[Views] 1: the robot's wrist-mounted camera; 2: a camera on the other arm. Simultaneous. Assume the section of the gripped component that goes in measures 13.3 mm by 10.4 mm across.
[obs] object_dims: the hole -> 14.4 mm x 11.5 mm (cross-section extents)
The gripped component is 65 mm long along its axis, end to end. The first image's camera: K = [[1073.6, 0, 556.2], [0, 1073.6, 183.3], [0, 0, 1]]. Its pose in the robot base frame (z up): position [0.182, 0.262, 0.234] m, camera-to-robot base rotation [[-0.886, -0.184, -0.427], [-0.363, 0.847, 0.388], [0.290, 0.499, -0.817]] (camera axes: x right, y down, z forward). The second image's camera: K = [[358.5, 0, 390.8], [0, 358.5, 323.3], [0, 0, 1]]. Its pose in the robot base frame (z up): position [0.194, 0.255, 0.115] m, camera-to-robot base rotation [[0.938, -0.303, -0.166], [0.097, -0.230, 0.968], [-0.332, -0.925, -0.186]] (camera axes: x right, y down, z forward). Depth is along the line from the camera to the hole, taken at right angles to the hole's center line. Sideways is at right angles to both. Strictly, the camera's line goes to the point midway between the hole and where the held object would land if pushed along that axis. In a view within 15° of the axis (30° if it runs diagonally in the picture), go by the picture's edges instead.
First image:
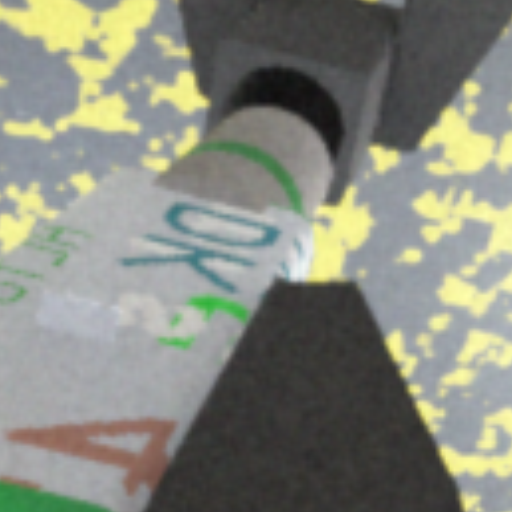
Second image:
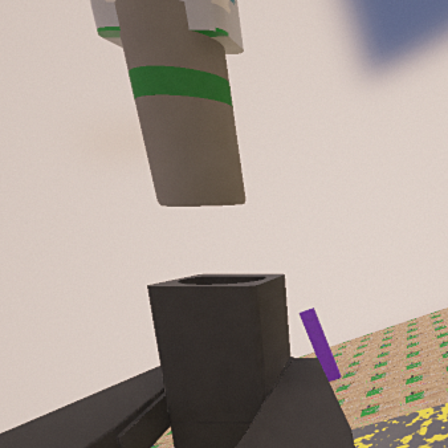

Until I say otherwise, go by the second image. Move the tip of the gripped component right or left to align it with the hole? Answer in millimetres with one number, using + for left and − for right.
-1.7

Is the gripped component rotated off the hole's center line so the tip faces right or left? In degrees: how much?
3 deg right

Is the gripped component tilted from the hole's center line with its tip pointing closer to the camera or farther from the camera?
farther
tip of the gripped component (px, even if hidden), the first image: [268, 167]
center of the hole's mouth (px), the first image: [282, 126]
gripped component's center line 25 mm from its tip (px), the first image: [195, 251]
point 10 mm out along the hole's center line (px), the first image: [258, 158]
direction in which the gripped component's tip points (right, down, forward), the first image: [-0.02, -0.29, 0.96]
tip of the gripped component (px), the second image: [204, 204]
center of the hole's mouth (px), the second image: [224, 279]
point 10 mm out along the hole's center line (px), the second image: [217, 220]
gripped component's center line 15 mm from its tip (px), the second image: [185, 101]
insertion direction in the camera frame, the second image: [0.00, 0.97, 0.24]
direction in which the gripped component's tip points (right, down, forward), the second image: [0.00, 0.93, 0.36]
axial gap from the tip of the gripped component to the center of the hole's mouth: 12.6 mm
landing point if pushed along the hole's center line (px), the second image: [213, 279]
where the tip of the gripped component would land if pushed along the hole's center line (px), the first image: [297, 125]

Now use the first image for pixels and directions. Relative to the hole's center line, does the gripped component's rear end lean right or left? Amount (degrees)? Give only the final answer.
2 deg right
